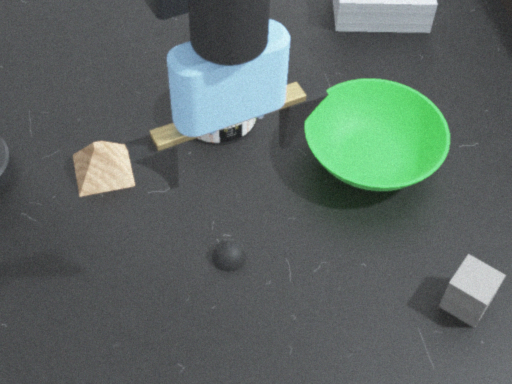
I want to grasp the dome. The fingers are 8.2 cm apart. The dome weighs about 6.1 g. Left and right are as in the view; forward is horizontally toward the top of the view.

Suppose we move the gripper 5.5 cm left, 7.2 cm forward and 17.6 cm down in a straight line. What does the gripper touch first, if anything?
Nothing
